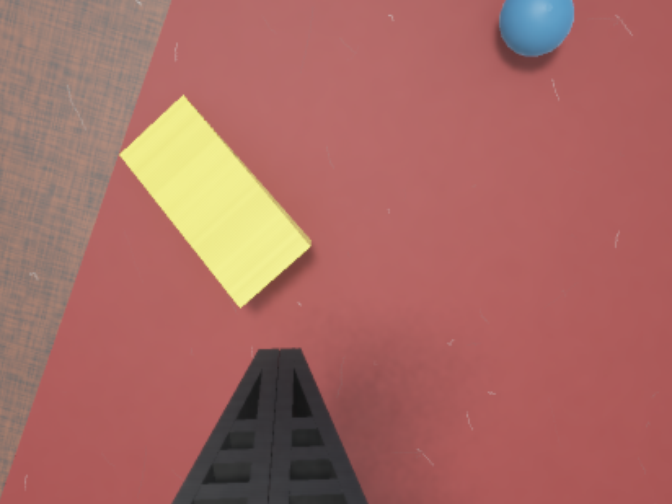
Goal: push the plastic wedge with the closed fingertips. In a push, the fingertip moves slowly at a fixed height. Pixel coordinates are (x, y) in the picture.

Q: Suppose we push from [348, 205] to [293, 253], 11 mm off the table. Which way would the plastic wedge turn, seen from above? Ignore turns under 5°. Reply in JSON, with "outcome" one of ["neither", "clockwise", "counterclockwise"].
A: {"outcome": "clockwise"}
